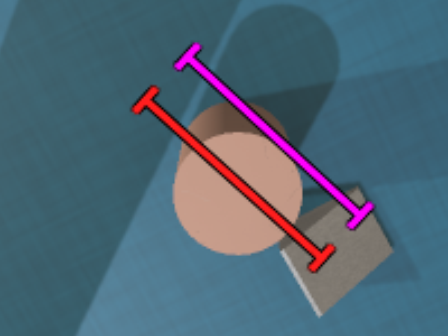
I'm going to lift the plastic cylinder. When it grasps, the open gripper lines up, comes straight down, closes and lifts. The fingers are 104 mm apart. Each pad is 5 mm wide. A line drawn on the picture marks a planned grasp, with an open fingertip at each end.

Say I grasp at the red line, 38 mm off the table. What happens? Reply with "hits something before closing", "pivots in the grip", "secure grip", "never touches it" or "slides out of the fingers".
secure grip
